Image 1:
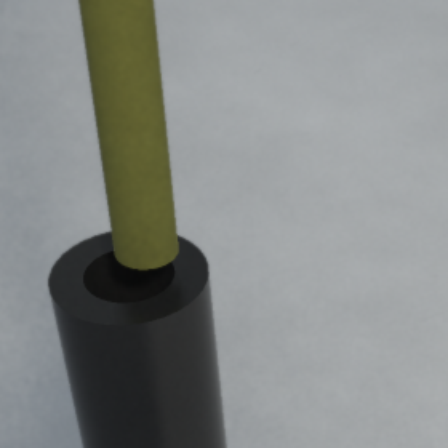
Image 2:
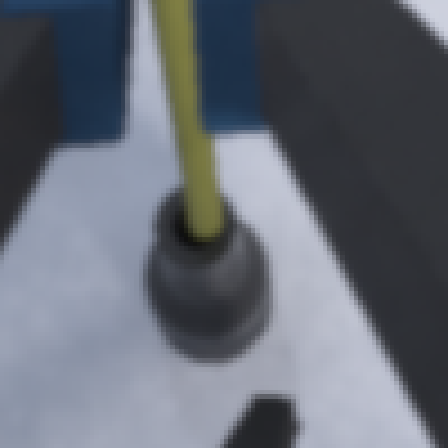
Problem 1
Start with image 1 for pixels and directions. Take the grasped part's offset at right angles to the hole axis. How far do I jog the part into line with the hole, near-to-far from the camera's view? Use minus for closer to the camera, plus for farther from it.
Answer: +0.7 mm
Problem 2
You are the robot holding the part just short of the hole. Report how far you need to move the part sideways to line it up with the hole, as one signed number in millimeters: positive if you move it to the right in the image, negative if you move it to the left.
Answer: -2.0 mm
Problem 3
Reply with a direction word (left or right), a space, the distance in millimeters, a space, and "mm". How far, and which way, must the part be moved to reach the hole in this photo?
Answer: left 2.0 mm
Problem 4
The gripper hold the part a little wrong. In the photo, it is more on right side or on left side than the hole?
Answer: Right side
